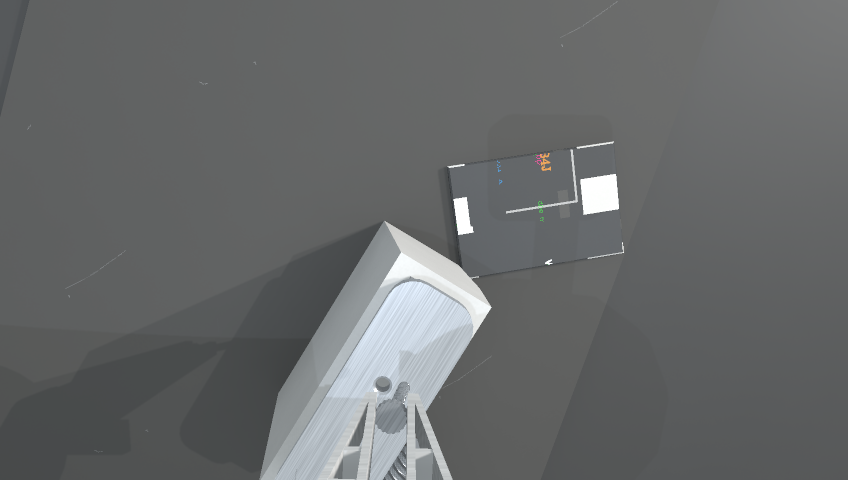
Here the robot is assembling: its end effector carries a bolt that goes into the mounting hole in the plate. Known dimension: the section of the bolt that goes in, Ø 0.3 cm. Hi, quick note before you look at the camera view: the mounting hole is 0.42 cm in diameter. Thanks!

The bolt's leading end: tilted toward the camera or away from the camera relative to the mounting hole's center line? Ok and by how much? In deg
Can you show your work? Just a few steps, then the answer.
Leading end at (404, 387)
20 mm back along its center line: (391, 416)
If it were straight, that would be at (403, 415)
The difference has a component of 2.0 px away from the camera
At about 4.48 px/mm, that's 2.0 / 4.48 = 0.4 mm
Its rear end leans asin(0.4 / 20) = 1° that way, so its leading end points toward the camera
Final answer: Toward, 1°
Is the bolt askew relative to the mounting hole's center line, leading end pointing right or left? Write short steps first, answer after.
Leading end at (404, 387)
20 mm back along its center line: (391, 416)
If it were straight, that would be at (403, 415)
The difference has a component of 12.2 px left
At about 4.62 px/mm, that's 12.2 / 4.62 = 2.6 mm
Its rear end leans asin(2.6 / 20) = 7° that way, so its leading end points right
Final answer: Right
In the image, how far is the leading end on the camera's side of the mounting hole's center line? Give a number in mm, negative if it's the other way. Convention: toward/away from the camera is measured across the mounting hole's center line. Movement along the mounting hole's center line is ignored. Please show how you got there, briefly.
Leading end at (404, 387), mounting hole at (382, 385)
Gap along the axis ≈ 25.9 mm
Pushed straight in, it lands at (404, 359)
Its miss has a component of 28.2 px toward the camera
Scale that way ≈ 3.45 px/mm
Offset = 28.2 / 3.45 = 8.2 mm
Final answer: +8.2
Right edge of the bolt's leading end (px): (410, 387)
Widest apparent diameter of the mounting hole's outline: 15 px
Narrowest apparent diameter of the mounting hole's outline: 14 px
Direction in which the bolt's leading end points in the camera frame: [0.11, -0.11, 0.99]
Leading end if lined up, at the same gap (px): (378, 417)
